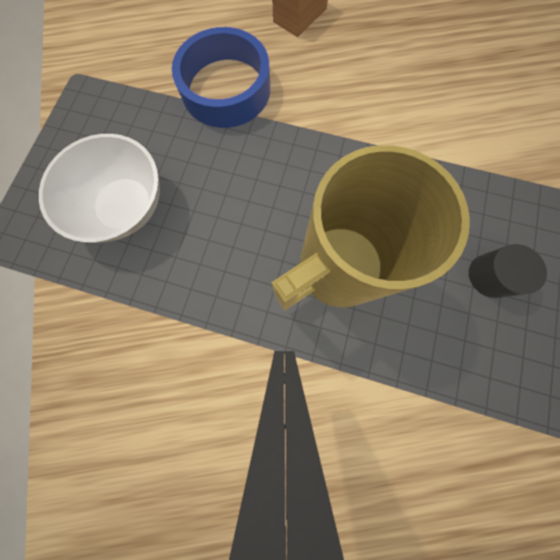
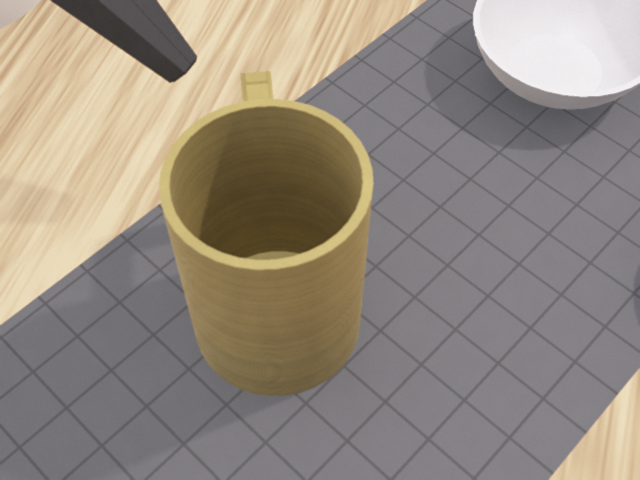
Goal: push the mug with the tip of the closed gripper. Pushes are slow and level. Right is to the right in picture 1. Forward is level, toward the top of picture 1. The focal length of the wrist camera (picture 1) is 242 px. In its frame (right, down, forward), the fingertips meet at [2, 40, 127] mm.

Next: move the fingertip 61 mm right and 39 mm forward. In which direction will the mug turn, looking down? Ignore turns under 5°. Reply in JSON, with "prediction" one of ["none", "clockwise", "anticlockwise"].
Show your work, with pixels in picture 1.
The push goes from [284, 356] to [393, 283].
In picture 1, it goes mostly right.
The center of mass is at [348, 255]. Projected to the push's height, it's at [361, 239].
The push's line passes below the center of mass.
Pushing right, below the center of mass, turns it counterclockwise.
Answer: {"prediction": "anticlockwise"}
